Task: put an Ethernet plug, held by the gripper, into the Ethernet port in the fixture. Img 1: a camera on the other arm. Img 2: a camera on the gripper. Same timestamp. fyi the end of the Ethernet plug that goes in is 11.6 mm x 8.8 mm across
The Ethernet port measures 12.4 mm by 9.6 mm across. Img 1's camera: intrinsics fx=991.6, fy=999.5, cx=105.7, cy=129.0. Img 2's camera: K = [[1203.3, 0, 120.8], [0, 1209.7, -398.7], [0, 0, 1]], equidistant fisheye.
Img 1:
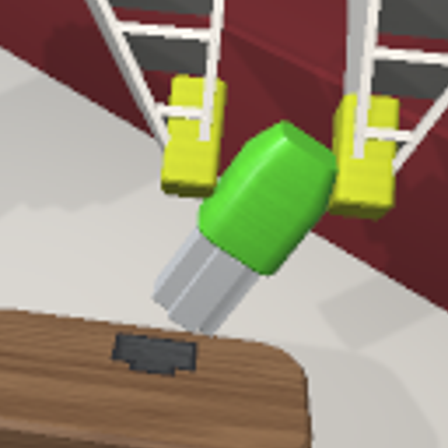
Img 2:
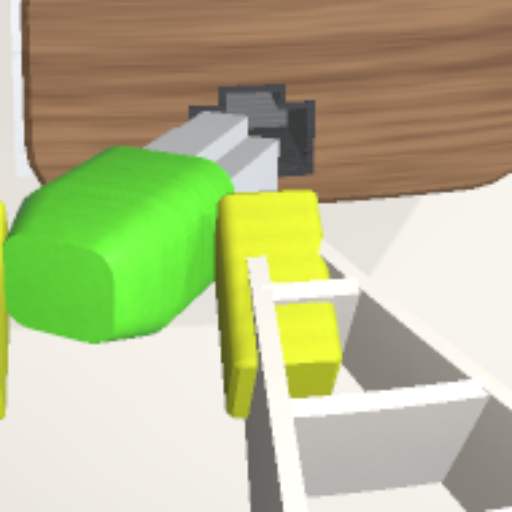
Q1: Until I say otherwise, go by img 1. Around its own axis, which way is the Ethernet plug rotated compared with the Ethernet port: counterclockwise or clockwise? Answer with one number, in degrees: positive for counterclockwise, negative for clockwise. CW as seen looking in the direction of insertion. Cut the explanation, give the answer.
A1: 0.0
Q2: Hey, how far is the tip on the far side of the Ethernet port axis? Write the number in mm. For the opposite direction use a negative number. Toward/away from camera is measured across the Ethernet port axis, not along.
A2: -1.3
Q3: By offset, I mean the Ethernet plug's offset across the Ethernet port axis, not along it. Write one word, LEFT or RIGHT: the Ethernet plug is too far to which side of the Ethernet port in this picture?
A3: RIGHT
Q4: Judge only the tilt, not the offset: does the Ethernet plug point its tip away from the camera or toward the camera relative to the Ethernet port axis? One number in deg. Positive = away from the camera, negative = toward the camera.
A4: 2.2
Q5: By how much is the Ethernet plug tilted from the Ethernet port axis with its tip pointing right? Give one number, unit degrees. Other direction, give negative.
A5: -28.3
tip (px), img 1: (182, 309)
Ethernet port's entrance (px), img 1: (155, 351)
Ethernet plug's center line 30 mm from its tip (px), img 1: (290, 169)
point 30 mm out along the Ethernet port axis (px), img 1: (171, 186)
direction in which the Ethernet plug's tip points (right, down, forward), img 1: [-0.53, 0.77, 0.36]
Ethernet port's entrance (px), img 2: (252, 141)
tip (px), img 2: (226, 161)
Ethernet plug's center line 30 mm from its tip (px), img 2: (86, 268)
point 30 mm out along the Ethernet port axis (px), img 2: (292, 251)
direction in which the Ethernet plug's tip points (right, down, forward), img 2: [0.46, 0.10, 0.88]
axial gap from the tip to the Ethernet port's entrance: 9.3 mm
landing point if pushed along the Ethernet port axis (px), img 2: (218, 133)
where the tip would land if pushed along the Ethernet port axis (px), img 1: (177, 358)
